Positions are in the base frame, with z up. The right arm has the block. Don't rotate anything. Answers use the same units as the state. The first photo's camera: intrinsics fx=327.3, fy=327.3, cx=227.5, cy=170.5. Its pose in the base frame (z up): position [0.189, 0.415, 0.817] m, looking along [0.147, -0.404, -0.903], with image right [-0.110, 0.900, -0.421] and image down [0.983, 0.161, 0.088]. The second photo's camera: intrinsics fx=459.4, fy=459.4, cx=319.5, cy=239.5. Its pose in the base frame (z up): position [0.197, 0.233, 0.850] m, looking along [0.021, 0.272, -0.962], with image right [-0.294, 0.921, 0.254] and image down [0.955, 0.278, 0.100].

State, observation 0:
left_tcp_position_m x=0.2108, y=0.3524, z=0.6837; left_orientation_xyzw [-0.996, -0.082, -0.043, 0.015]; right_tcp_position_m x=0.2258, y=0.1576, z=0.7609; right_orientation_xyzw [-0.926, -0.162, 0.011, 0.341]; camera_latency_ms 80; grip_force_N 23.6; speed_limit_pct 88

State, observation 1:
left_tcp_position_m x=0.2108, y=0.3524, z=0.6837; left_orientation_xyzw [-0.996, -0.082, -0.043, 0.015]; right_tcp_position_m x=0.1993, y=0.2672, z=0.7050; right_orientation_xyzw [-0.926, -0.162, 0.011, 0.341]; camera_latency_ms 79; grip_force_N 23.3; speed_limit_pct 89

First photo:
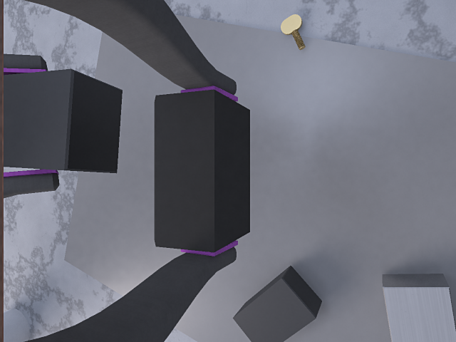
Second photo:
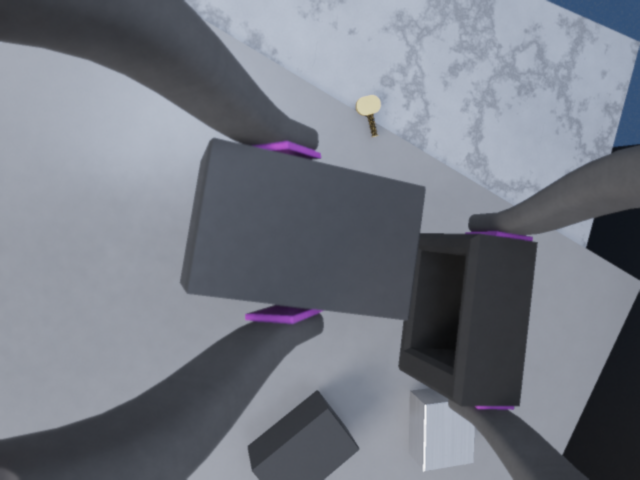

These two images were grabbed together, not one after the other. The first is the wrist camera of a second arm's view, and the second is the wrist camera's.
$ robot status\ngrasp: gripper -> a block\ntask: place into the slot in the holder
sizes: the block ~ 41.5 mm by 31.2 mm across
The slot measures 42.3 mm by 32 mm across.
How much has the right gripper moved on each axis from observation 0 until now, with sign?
x=-0.0265, y=0.1096, z=-0.0559

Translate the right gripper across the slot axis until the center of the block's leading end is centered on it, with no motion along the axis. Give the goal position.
x=0.2189, y=0.2692, z=0.6873
